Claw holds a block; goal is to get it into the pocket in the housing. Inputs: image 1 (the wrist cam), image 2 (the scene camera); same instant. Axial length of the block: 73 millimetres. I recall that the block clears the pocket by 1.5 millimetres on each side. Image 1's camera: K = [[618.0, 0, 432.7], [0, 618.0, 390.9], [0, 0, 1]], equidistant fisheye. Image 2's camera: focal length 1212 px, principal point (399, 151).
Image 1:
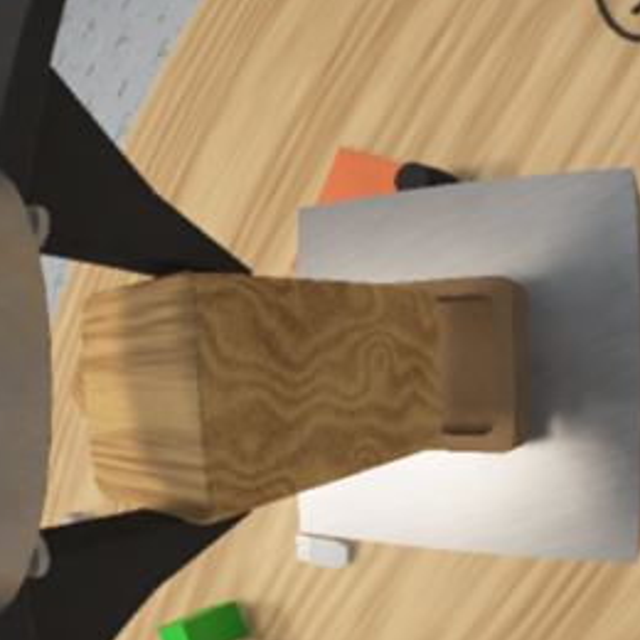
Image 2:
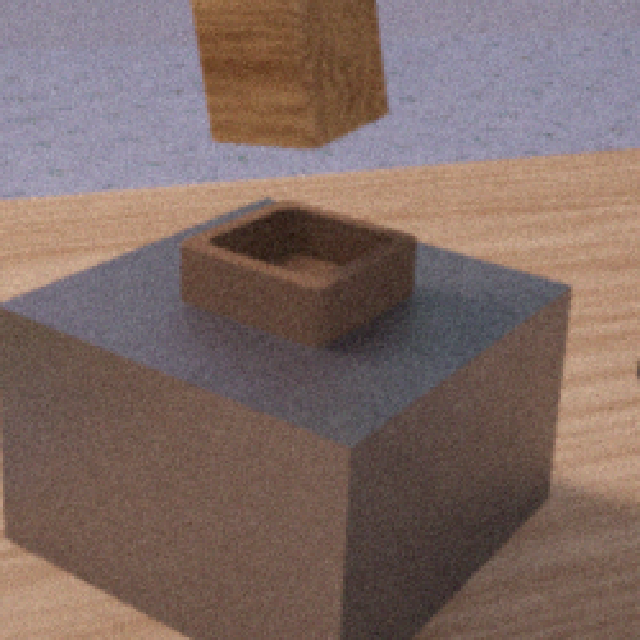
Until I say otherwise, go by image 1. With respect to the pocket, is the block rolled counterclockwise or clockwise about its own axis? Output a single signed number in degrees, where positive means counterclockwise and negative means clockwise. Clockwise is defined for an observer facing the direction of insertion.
0
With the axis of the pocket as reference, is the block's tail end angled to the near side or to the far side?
Far side
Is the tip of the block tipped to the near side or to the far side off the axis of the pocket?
Near side
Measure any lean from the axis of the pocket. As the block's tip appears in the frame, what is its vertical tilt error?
Tip tilted up
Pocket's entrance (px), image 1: (429, 365)
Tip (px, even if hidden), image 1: (373, 369)
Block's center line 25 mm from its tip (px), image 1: (309, 376)
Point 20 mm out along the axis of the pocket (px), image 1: (402, 364)
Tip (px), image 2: (301, 127)
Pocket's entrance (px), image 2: (301, 239)
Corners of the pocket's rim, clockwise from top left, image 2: (200, 241), (288, 205), (398, 237), (316, 279)
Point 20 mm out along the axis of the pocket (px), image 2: (303, 179)
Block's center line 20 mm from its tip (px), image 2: (293, 63)
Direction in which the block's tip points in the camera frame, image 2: [0.11, 0.95, 0.28]
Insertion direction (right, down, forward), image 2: [-0.06, 0.95, 0.29]
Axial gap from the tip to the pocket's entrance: 37 mm
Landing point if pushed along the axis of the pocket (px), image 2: (297, 240)
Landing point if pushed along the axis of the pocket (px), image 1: (428, 370)
